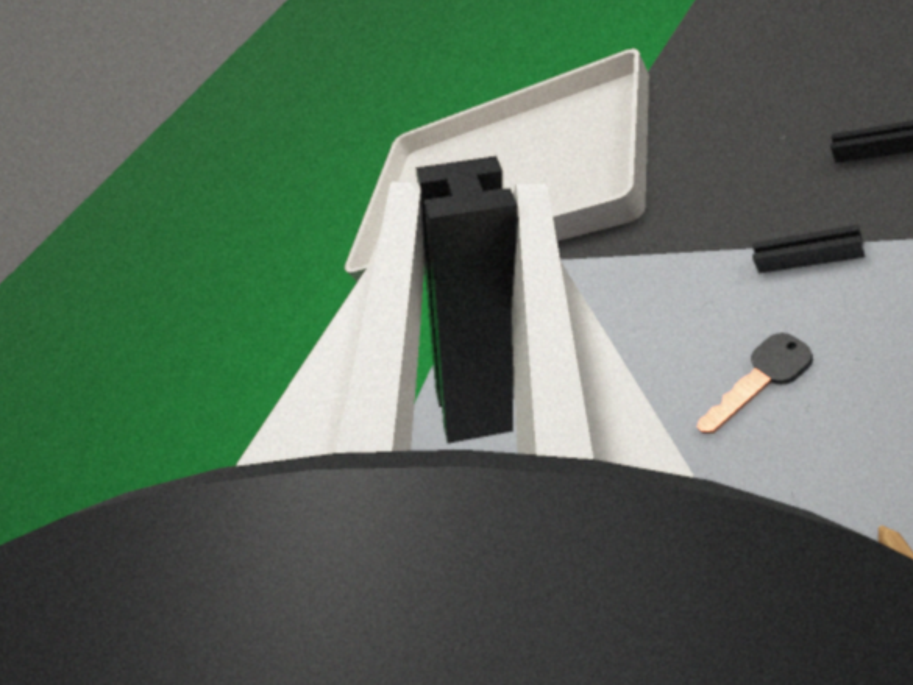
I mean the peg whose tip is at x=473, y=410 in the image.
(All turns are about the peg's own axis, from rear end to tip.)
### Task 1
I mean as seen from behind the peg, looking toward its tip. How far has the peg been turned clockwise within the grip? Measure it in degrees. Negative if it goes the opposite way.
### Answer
-12.5
